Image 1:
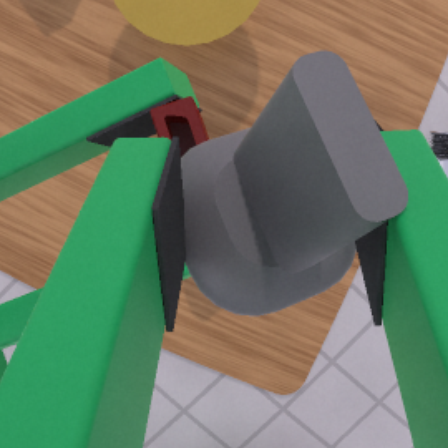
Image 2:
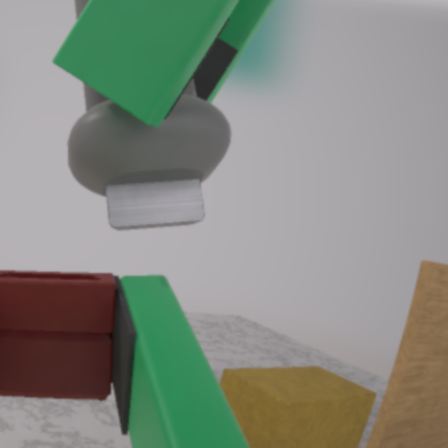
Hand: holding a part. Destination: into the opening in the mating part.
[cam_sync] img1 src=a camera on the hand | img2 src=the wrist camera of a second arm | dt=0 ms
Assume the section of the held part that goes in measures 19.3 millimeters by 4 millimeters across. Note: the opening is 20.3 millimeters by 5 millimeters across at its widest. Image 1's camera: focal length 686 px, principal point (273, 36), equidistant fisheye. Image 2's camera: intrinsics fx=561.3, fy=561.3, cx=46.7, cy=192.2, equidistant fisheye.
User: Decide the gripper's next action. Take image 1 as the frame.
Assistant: Tilt the part's rear end 16° left and 12° down in the image, pivoting on its tip. Turn it 3° clockwise, as seen from its rear end. Move the part 12.1 mm left and 18.0 mm up in the image. Then slide it straight in.
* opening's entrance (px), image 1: (188, 155)
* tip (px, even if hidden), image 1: (241, 238)
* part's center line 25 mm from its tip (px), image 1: (277, 203)
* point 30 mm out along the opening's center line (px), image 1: (168, 130)
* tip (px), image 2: (156, 225)
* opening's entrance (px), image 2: (47, 276)
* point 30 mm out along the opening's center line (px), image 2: (50, 117)
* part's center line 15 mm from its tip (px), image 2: (148, 154)
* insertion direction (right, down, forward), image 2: [-0.01, 1.00, 0.05]
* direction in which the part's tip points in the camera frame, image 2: [0.06, 0.96, -0.28]
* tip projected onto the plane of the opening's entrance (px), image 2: (155, 272)
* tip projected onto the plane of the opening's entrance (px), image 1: (242, 239)
